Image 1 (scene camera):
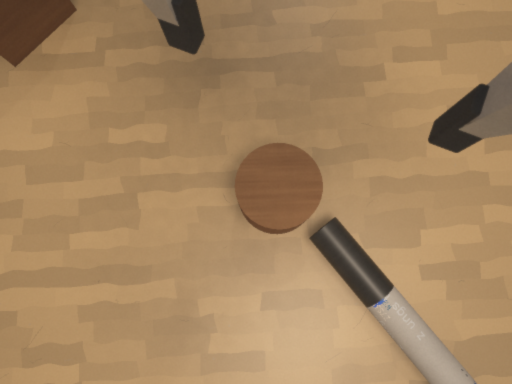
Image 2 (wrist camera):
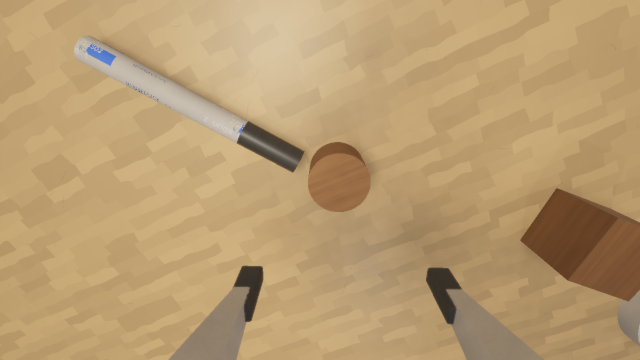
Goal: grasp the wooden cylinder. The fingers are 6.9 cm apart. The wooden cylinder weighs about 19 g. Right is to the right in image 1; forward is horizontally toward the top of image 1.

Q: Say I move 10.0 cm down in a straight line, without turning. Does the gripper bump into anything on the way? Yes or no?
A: Yes
